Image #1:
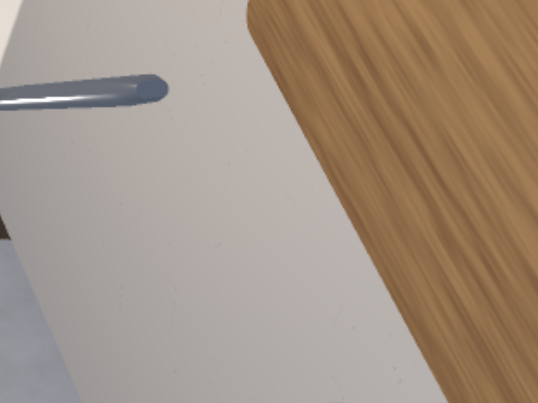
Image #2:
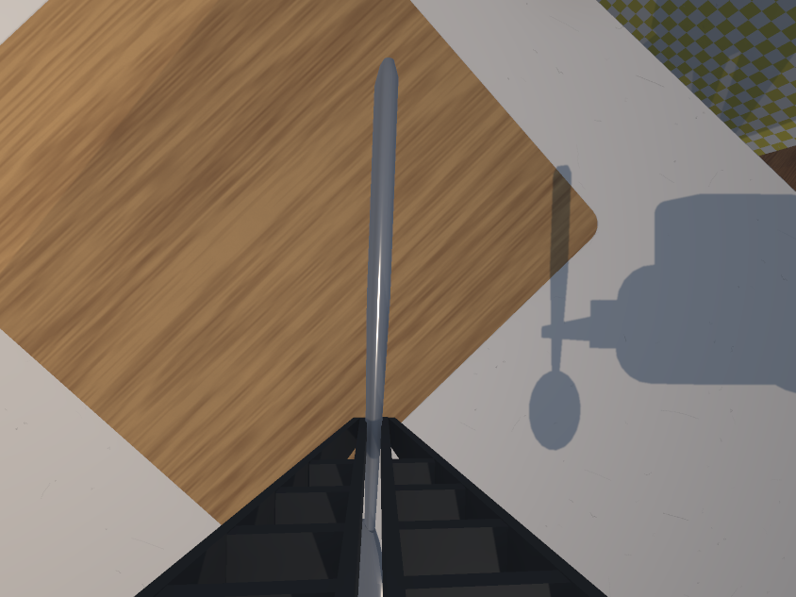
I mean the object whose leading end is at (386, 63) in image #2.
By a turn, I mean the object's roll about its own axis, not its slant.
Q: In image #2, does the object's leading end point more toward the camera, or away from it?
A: Away

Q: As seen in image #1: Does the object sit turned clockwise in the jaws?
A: No

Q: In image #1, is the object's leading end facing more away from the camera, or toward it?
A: Toward
